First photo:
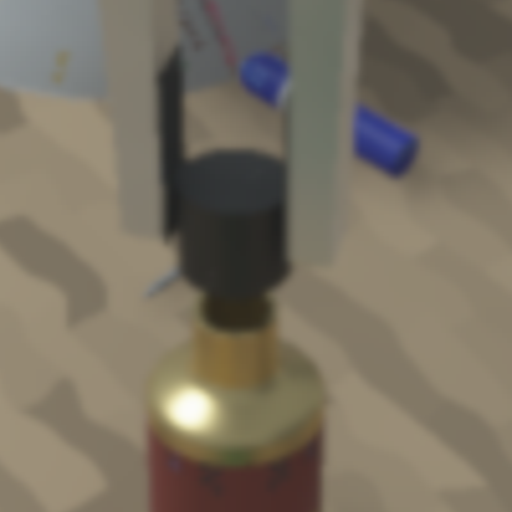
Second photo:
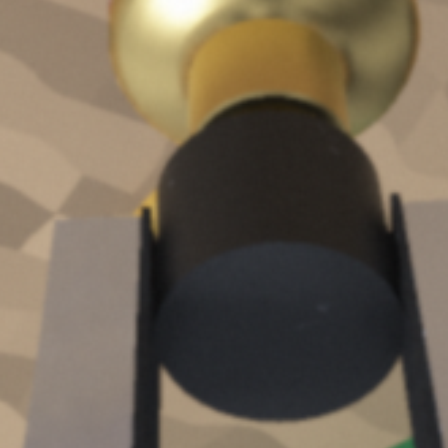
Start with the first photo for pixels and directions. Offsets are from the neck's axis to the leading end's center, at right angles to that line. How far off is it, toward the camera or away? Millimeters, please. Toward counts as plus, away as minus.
-1.6 mm
